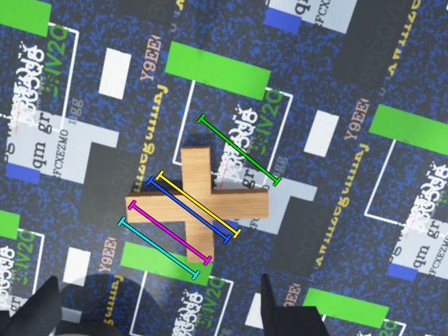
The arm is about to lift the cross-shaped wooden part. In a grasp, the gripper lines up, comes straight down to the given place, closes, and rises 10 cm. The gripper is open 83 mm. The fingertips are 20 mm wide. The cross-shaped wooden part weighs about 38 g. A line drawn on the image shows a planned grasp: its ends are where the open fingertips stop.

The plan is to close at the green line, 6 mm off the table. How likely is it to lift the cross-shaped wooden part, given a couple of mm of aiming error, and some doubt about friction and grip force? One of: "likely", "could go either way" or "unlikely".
unlikely
